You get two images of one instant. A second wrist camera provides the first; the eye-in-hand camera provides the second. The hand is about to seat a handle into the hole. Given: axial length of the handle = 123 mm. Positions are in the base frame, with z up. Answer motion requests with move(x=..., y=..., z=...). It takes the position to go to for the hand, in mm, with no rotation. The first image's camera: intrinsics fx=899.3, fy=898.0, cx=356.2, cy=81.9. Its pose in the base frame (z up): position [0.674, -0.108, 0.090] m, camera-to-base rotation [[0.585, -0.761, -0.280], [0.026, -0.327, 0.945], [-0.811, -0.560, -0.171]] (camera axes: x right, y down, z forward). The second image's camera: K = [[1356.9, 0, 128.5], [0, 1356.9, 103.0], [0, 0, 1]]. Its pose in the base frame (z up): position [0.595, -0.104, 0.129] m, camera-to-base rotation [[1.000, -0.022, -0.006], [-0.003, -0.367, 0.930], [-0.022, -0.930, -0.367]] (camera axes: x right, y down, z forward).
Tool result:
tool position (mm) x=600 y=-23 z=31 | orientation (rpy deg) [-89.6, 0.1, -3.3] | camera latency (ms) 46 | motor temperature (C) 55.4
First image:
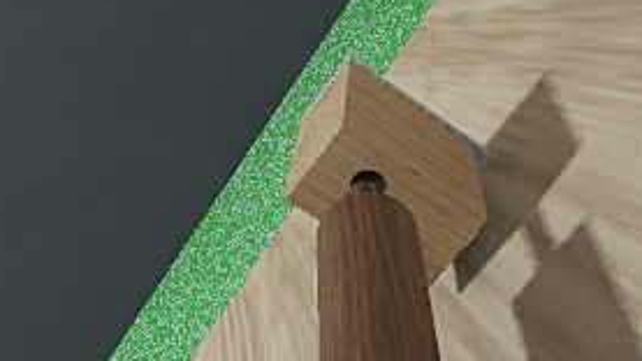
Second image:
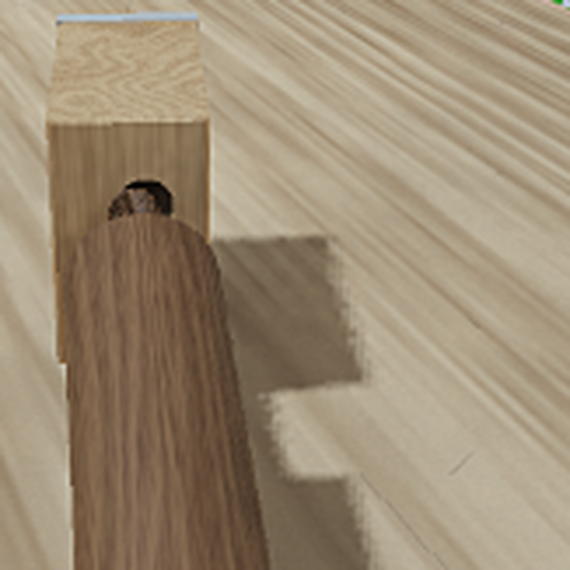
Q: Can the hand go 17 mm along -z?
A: move(x=600, y=-23, z=14)
